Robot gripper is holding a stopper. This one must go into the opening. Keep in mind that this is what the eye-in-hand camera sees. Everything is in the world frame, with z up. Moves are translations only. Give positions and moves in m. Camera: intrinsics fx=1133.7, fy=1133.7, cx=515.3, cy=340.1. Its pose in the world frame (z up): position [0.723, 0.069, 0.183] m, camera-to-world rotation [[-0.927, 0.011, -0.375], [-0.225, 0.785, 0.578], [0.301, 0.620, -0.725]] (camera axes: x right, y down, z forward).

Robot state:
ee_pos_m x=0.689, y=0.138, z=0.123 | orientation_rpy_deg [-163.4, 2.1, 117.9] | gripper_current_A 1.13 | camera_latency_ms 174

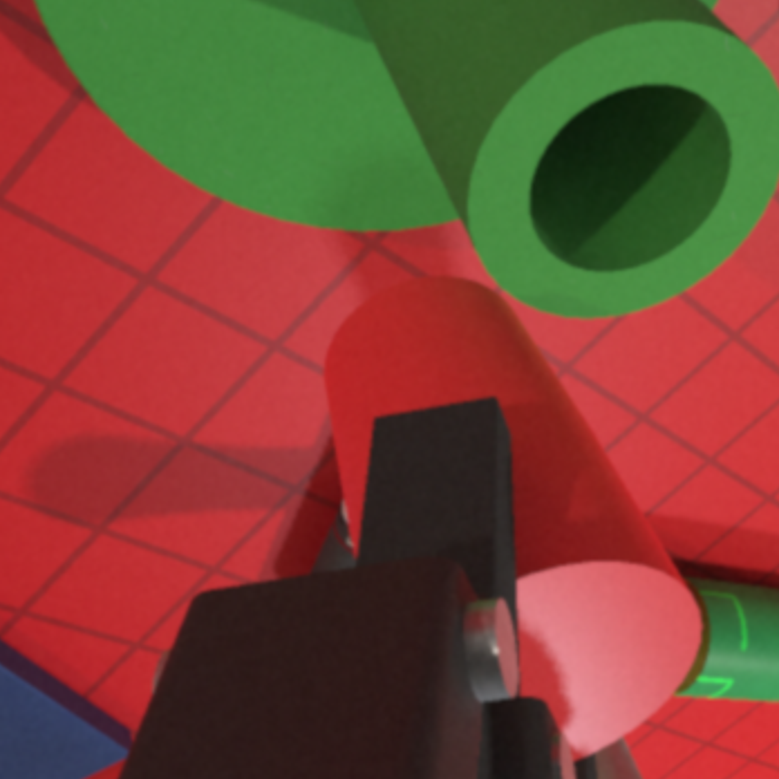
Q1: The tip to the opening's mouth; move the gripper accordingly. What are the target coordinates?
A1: x=0.665, y=0.122, z=0.112
